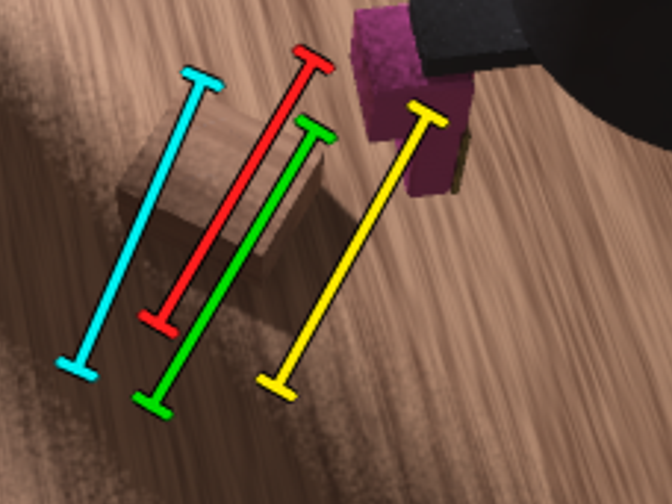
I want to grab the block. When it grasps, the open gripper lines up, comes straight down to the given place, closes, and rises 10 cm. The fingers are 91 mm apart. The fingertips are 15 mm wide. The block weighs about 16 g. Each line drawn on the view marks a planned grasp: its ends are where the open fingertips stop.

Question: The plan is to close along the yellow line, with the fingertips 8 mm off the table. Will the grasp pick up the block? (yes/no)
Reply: no
